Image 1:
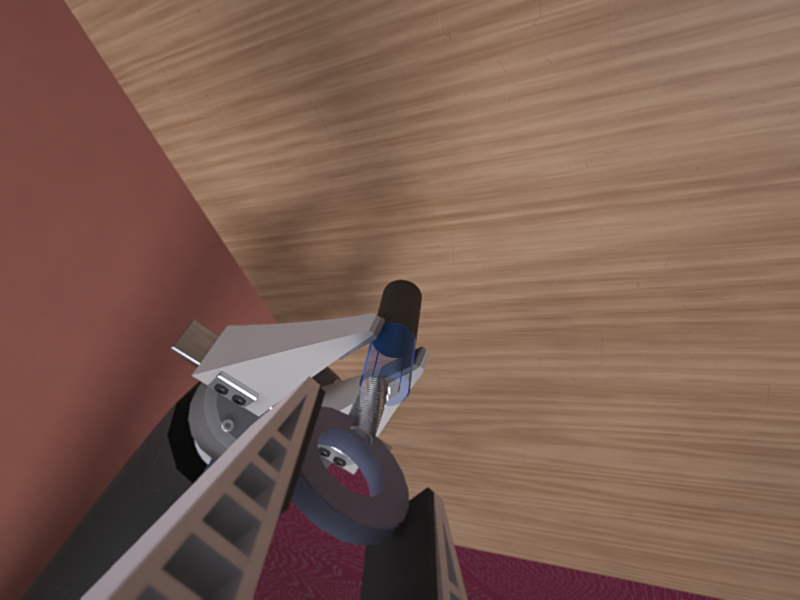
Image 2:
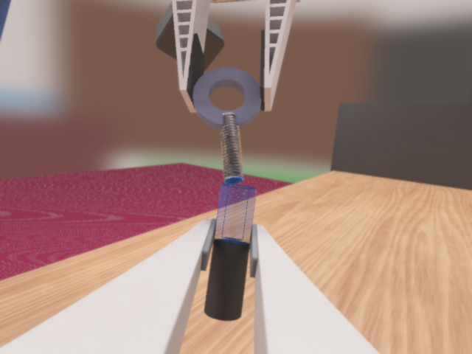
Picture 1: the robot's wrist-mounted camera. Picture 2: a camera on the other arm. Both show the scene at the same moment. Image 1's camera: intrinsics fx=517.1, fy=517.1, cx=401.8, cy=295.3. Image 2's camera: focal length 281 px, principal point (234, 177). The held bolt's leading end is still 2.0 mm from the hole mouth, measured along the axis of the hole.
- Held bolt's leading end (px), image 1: (375, 389)
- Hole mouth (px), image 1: (384, 387)
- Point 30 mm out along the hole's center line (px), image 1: (367, 476)
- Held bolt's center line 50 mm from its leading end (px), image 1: (330, 505)
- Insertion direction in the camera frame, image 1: [0.10, -0.52, 0.85]
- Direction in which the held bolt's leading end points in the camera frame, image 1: [0.11, -0.24, 0.96]
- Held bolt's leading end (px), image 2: (233, 180)
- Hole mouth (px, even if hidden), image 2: (239, 186)
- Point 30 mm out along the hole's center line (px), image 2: (248, 113)
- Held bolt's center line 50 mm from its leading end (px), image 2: (225, 76)
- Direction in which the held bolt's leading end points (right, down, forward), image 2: [0.07, 0.93, -0.35]
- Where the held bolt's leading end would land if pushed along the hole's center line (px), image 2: (233, 185)
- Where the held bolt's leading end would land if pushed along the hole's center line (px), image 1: (376, 384)
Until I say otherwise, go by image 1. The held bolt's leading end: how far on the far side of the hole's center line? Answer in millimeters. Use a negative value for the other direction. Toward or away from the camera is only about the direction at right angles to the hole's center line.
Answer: 0
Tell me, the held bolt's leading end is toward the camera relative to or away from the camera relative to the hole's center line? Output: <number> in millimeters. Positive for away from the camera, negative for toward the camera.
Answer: 0
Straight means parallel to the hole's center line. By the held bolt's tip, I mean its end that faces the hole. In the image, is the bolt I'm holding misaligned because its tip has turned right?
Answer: Yes
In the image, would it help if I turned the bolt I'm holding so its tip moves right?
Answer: No
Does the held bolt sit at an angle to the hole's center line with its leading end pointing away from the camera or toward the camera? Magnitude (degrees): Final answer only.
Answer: Away, 17°
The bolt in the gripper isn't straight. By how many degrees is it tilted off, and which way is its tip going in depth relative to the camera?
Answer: 17°, tip away from the camera
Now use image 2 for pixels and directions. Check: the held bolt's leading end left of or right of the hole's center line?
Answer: Left
